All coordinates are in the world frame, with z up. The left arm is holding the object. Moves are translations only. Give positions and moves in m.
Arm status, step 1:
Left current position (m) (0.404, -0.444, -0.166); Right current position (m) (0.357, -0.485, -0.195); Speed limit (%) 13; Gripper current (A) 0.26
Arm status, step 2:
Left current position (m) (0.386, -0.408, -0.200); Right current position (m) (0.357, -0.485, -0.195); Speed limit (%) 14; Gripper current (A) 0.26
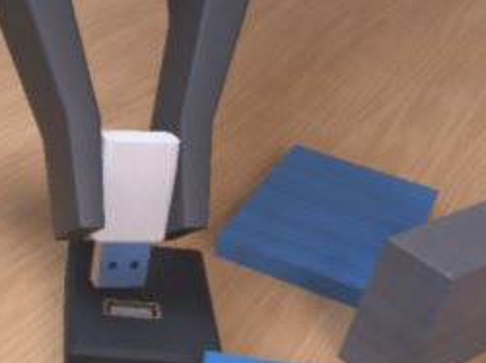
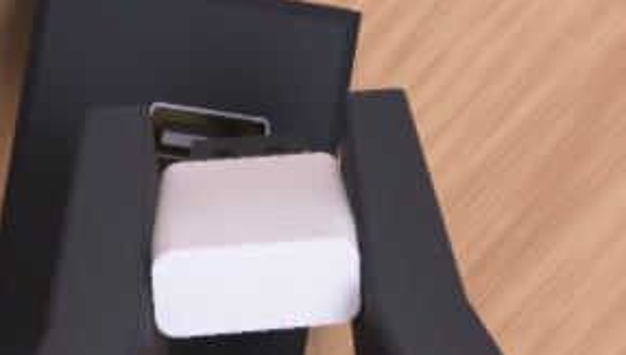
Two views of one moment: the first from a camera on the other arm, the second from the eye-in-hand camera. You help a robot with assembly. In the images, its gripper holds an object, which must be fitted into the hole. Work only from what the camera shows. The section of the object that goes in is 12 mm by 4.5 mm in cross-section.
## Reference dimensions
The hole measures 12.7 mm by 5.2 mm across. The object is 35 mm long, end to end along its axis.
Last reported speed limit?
14%

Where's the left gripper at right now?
(0.386, -0.408, -0.200)

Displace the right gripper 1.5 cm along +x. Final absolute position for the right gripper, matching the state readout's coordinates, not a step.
(0.372, -0.485, -0.195)
